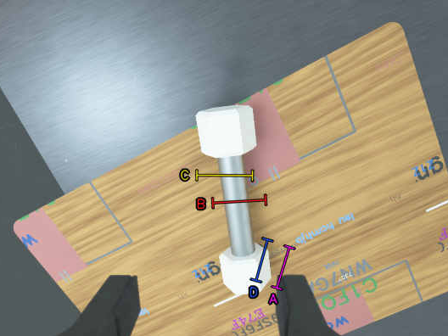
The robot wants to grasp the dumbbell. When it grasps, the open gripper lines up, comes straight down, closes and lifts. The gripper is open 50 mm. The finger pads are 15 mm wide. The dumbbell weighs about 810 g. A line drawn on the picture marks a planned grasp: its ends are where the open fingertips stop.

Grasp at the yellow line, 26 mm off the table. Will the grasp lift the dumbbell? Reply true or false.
false
